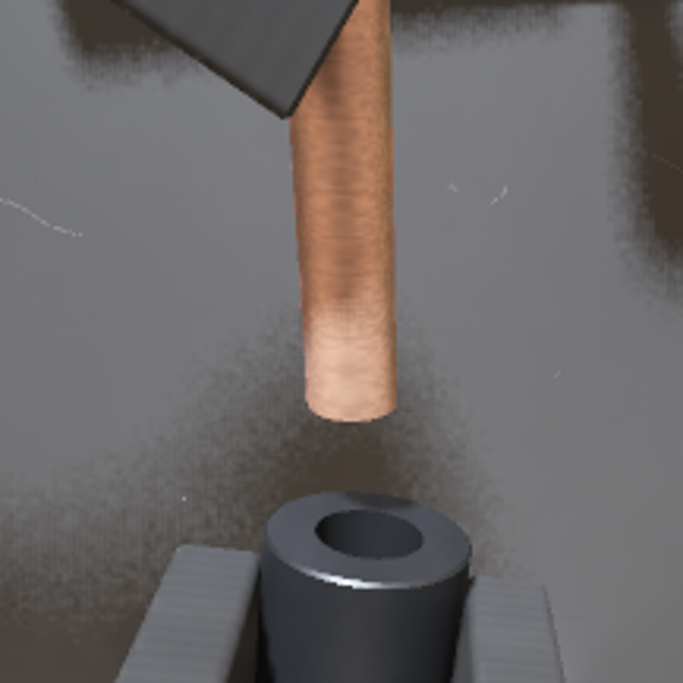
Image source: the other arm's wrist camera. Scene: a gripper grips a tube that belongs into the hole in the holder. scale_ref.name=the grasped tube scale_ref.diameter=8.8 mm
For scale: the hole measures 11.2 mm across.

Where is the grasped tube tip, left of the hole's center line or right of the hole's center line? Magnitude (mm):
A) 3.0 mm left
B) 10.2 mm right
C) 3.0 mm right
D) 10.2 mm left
A
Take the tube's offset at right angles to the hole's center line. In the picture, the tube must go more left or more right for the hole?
More right
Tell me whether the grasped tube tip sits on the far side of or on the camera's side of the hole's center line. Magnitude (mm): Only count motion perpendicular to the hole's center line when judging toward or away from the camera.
2.8 mm to the far side
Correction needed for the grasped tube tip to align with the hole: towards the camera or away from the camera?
Towards
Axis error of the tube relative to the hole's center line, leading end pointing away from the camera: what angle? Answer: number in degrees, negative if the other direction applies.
5
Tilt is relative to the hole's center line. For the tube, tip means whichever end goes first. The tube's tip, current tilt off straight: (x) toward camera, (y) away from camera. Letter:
y
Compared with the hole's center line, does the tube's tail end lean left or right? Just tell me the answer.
Left
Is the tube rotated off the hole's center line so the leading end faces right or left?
Right
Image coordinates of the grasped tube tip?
(352, 402)
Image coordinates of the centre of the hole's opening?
(369, 533)
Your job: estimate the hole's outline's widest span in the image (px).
109
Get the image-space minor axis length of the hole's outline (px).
48
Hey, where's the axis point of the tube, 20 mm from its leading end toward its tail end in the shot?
(344, 194)
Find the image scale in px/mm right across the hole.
9.8
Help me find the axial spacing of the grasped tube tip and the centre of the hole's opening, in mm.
13.0
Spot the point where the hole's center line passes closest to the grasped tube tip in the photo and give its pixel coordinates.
(382, 415)
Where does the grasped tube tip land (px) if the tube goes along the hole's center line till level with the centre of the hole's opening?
(342, 519)
